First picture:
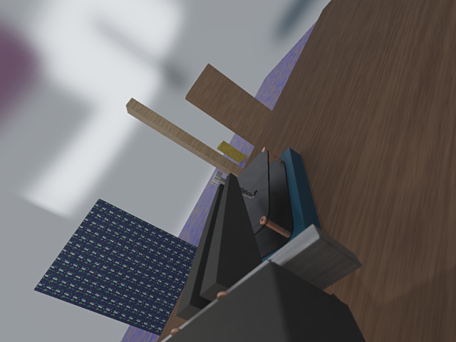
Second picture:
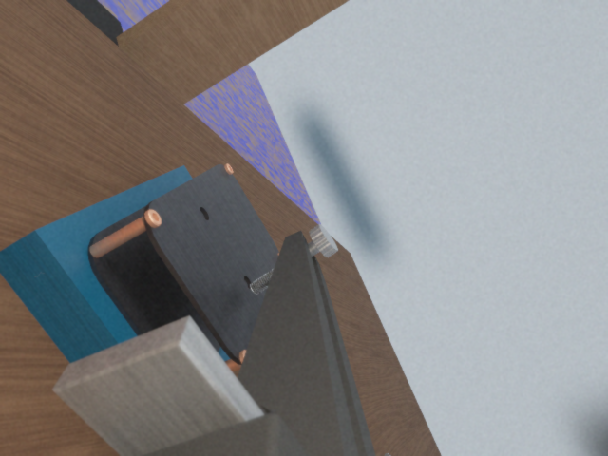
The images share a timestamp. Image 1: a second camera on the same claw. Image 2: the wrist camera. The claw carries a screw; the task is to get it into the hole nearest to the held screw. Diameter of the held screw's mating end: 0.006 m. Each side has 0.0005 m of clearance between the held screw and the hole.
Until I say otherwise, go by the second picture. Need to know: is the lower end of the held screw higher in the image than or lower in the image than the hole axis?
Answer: lower
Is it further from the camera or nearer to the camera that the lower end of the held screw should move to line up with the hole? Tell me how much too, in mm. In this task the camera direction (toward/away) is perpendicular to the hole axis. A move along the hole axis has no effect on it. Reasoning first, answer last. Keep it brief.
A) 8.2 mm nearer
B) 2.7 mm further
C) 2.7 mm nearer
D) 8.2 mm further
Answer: The second picture: tip at (253, 289), hole at (247, 282)
The first picture: tip at (252, 196), hole at (255, 193)
Let g be the gap along the axis, d the offset away from the second picture's camera, and s the offset downward in the second picture
s ≈ 4.2 mm
In the second picture it looks 0.9 mm out along the axis: 0.93 g + 0.36 d = 0.9
In the first picture it looks 3.9 mm across the axis (down is positive): -0.79 d - 0.61 s = 3.9
Solving: g = 4.1 mm, d = -8.2 mm
=> D
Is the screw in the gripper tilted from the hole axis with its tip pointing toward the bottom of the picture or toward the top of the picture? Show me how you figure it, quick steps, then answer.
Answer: Tip at (253, 289)
30 mm back along its center line: (306, 252)
If it were straight, that would be at (311, 260)
The difference has a component of 9.0 px toward the top of the picture
At about 2.26 px/mm, that's 9.0 / 2.26 = 4.0 mm
Its back end leans asin(4.0 / 30) = 8° that way, so its tip points toward the bottom of the picture
=> down
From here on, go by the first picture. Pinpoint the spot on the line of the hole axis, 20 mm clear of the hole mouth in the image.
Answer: (239, 183)
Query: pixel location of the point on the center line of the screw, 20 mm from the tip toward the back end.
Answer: (234, 187)
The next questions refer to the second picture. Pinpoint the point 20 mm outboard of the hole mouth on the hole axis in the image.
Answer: (284, 264)
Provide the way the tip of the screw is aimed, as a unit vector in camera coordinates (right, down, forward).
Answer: [-0.80, 0.57, 0.20]
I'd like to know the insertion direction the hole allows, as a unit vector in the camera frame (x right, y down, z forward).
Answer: [-0.87, 0.45, 0.20]
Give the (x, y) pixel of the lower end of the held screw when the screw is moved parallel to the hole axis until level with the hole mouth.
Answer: (246, 293)
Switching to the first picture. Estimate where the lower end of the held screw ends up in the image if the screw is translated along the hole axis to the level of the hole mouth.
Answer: (256, 198)
